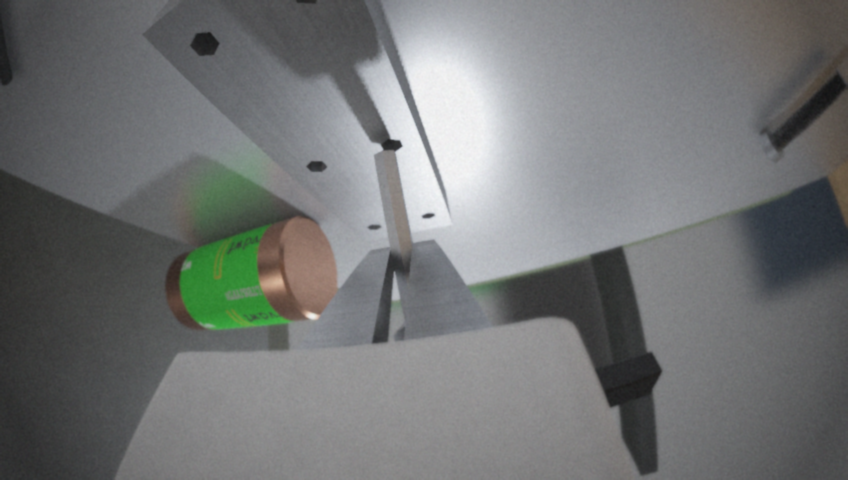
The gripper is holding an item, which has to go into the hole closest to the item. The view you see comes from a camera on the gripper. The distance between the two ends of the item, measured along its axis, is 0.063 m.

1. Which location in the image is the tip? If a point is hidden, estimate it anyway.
(384, 153)
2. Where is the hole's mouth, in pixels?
(391, 145)
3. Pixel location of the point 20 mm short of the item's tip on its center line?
(395, 209)
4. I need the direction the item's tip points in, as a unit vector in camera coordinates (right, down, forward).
[-0.19, -0.98, 0.06]
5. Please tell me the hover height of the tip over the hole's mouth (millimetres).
3.9
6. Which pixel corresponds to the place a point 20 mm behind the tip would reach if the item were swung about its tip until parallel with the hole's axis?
(389, 204)
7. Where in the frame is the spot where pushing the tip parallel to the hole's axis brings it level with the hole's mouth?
(384, 144)
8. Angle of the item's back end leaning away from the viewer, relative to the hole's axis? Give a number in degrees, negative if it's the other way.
+17
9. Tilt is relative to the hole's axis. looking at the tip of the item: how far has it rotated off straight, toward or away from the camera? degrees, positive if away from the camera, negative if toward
-17°
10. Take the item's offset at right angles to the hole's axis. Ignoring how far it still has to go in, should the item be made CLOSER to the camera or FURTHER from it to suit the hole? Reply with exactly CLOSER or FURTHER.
FURTHER
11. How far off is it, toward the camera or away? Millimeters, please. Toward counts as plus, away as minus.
+1.1 mm
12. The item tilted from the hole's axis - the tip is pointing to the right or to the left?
left
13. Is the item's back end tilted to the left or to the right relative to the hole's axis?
right
